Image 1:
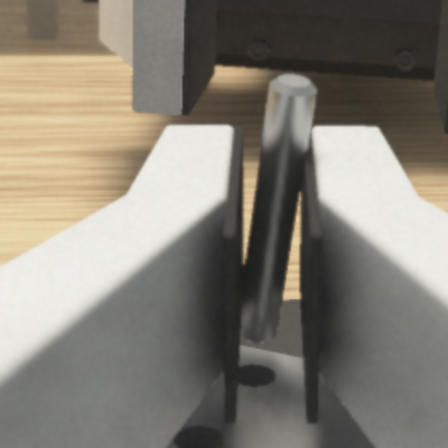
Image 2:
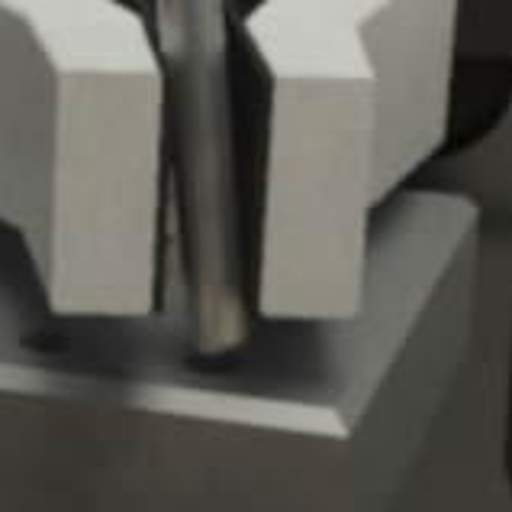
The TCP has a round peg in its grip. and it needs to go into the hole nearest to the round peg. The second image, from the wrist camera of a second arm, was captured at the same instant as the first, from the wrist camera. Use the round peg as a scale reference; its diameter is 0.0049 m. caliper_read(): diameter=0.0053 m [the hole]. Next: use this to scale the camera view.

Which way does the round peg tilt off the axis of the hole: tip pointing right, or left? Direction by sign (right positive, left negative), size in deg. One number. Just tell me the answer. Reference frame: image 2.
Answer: 7
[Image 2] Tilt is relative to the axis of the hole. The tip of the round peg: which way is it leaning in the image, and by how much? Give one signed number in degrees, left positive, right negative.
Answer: -7°
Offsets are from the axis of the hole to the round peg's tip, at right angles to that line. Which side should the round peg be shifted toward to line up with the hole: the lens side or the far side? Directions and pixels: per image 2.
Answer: the far side
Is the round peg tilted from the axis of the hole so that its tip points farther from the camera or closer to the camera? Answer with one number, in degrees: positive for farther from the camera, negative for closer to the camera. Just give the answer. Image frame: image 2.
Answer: -7
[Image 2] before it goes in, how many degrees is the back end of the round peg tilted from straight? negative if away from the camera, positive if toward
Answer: -7°
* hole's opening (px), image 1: (253, 375)
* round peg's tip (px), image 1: (255, 335)
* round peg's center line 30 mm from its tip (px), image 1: (291, 97)
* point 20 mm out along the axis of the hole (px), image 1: (257, 211)
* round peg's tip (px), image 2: (218, 347)
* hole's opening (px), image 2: (213, 363)
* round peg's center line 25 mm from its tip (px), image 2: (192, 40)
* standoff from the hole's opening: 3.0 mm
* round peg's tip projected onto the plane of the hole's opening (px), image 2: (216, 382)
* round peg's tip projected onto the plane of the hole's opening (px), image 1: (255, 358)
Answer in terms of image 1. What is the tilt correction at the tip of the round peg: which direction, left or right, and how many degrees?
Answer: Right, 6°
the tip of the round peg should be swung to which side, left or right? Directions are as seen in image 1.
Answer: right
